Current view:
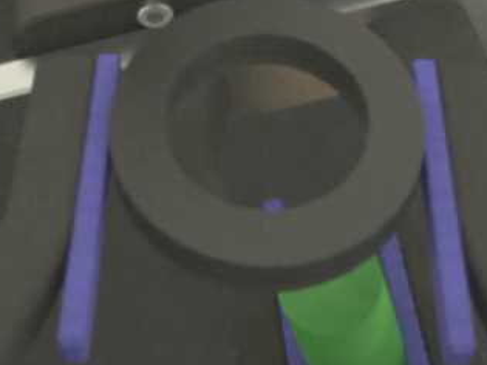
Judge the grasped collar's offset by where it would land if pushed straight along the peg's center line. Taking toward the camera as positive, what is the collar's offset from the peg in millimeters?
-7.3 mm
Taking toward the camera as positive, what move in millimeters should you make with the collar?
7.3 mm
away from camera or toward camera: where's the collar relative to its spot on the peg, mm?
away from camera, 7.3 mm
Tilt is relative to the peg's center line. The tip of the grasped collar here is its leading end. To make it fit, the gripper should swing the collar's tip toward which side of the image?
Right
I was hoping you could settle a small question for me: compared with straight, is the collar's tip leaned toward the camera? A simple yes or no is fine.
No
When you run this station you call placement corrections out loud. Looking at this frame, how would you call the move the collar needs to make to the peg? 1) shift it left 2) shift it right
2
